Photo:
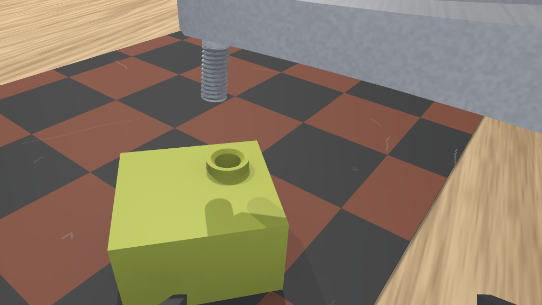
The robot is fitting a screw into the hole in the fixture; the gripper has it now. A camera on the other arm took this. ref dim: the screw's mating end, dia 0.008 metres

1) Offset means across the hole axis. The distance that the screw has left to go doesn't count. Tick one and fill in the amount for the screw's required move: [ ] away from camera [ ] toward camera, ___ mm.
Toward camera, 1.7 mm

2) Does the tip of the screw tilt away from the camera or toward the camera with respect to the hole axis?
toward

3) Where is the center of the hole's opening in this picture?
(227, 157)

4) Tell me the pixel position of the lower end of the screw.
(213, 97)

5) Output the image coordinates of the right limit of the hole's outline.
(240, 157)

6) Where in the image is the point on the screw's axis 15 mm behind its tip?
(215, 48)

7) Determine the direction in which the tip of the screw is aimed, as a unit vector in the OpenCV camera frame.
[-0.11, 0.86, 0.49]

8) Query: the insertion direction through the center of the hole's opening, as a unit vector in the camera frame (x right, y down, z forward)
[-0.04, 0.82, 0.57]

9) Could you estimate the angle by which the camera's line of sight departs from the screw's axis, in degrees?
67.6 deg

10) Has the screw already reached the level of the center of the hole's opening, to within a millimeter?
no

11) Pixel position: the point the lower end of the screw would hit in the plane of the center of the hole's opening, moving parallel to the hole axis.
(216, 155)

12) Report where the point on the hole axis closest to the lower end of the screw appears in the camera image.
(226, 99)

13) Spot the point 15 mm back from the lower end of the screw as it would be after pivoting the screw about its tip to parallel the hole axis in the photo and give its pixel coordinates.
(211, 49)

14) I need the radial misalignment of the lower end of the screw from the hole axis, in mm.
4.1 mm

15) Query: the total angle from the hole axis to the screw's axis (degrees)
5.9 deg
